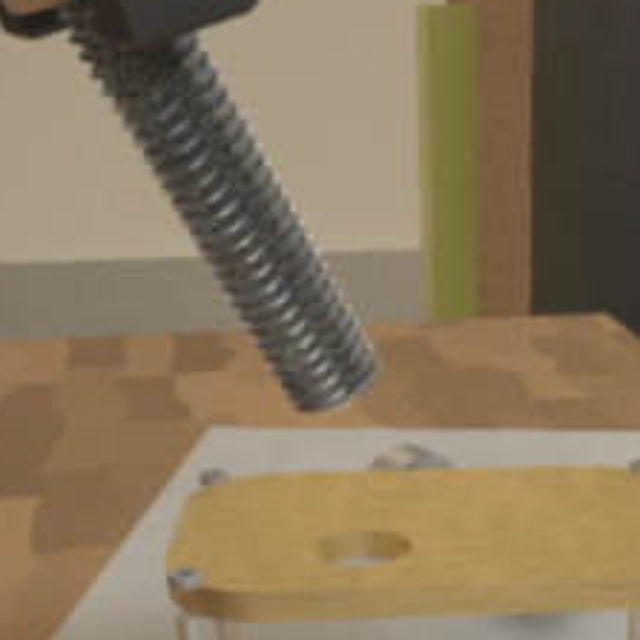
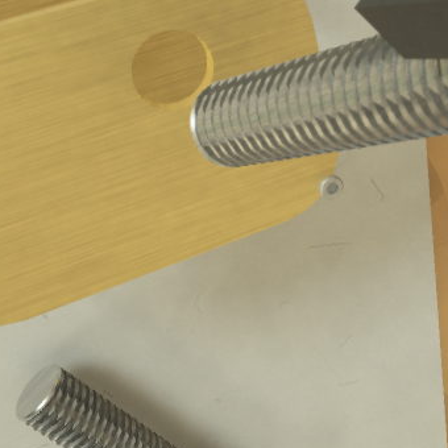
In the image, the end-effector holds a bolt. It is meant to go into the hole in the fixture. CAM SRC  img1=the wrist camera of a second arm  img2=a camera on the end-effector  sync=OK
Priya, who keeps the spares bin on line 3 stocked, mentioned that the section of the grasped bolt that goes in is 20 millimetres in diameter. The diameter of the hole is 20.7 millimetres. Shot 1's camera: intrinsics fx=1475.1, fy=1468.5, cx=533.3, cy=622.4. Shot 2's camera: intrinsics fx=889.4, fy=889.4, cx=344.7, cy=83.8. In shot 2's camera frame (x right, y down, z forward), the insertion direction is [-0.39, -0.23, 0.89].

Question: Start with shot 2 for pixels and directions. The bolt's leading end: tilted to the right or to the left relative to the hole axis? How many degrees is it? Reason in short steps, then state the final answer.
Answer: Leading end at x=225, y=124
50 mm back along its center line: x=380, y=90
If it were straight, that would be at x=303, y=203
The difference has a component of 90.9 px to the right
At about 5.3 px/mm, that's 90.9 / 5.3 = 17.2 mm
Its rear end leans asin(17.2 / 50) = 20° that way, so its leading end points to the left
Answer: 20° left

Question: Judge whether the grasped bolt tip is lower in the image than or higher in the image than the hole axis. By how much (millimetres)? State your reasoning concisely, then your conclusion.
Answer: Leading end at x=225, y=124, hole at x=173, y=70
Gap along the axis ≈ 31.8 mm
Pushed straight in, it lands at x=192, y=90
Its miss has a component of 21.9 px toward the bottom of the picture
Scale that way ≈ 3.85 px/mm
Offset = 21.9 / 3.85 = 5.7 mm
Answer: 5.7 mm lower

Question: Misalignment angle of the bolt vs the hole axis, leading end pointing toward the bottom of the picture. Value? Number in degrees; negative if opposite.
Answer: +20
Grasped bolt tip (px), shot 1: x=337, y=386
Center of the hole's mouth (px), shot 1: x=360, y=546
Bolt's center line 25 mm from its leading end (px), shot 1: x=276, y=281
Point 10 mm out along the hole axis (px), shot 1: x=358, y=500
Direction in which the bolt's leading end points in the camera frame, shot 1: [0.37, 0.69, 0.63]
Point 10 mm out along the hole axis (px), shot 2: x=182, y=79
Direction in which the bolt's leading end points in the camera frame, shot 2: [-0.66, 0.16, 0.74]
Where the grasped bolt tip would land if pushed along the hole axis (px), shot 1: x=344, y=536
